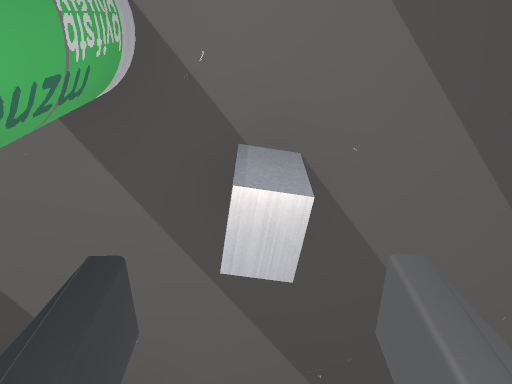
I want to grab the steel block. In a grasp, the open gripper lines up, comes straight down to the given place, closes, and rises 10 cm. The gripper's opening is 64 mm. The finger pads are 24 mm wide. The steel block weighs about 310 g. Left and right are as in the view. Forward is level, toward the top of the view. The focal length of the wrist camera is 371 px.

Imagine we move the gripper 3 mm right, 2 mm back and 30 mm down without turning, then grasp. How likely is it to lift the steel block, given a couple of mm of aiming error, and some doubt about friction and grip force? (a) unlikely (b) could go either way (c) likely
a
